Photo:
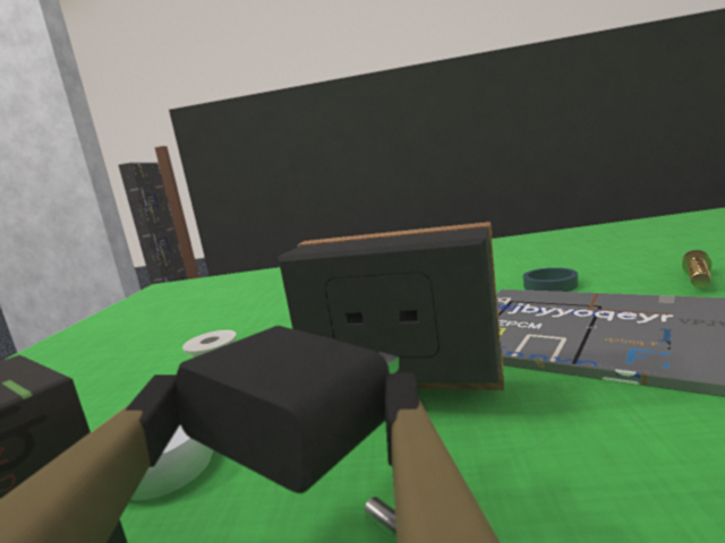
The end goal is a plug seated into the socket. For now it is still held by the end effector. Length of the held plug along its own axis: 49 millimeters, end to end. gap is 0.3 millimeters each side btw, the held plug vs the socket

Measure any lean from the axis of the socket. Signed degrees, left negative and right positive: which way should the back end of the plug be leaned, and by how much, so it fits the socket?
+16°
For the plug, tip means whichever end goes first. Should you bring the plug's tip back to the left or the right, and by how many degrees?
The left, 16°
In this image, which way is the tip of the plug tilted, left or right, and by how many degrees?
Right, 16 degrees
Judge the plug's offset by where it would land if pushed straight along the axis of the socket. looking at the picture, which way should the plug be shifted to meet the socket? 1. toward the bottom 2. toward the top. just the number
1
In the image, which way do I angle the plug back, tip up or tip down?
Tip up
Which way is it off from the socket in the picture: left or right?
Right
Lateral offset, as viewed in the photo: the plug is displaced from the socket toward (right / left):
Right
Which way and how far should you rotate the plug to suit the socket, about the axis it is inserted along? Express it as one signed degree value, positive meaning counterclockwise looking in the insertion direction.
+9°
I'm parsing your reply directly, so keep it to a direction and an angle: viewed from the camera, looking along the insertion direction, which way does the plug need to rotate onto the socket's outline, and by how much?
counterclockwise 9°
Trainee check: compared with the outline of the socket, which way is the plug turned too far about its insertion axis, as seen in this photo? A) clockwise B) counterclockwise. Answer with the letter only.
A
